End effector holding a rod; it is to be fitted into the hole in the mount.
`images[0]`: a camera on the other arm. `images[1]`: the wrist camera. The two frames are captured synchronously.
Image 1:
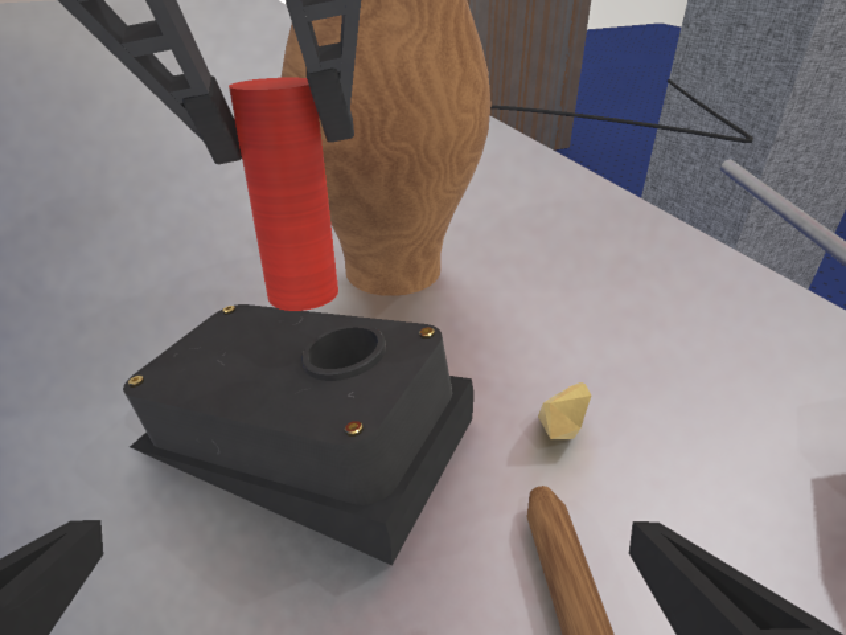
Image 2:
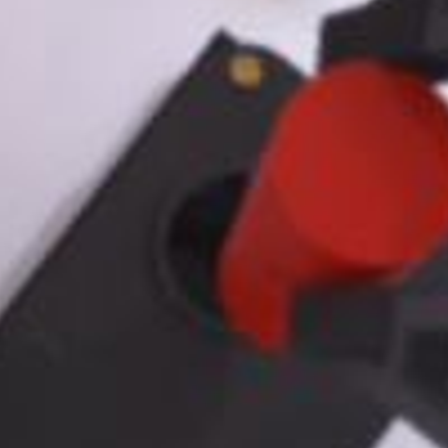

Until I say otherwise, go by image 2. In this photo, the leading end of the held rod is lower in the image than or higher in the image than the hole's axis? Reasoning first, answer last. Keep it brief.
Leading end at (292,279), hole at (241,248)
Gap along the axis ≈ 22.2 mm
Pushed straight in, it lands at (271,287)
Its miss has a component of 39.4 px toward the bottom of the picture
Scale that way ≈ 7.01 px/mm
Offset = 39.4 / 7.01 = 5.6 mm
So: lower
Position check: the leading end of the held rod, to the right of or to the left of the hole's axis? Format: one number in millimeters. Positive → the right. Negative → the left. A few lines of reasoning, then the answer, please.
Leading end at (292,279), hole at (241,248)
Gap along the axis ≈ 22.2 mm
Pushed straight in, it lands at (271,287)
Its miss has a component of 29.9 px to the right
Scale that way ≈ 6.97 px/mm
Offset = 29.9 / 6.97 = 4.3 mm
So: 4.3
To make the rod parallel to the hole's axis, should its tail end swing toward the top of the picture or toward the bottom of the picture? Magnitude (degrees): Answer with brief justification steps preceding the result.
Leading end at (292,279)
50 mm back along its center line: (368,171)
If it were straight, that would be at (364,250)
The difference has a component of 80.4 px toward the top of the picture
At about 10.9 px/mm, that's 80.4 / 10.9 = 7.4 mm
Its tail end leans asin(7.4 / 50) = 9° that way, so its leading end points toward the bottom of the picture
So: 9° down
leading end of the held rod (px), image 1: (303,293)
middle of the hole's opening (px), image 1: (342,347)
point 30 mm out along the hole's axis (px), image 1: (315,256)
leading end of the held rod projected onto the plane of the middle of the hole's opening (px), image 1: (324,360)
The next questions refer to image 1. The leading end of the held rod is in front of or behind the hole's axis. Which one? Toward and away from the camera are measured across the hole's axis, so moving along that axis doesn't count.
in front
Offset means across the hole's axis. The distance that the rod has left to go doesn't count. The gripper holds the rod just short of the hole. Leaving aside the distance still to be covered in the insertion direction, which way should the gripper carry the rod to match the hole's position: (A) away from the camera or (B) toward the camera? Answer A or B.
A
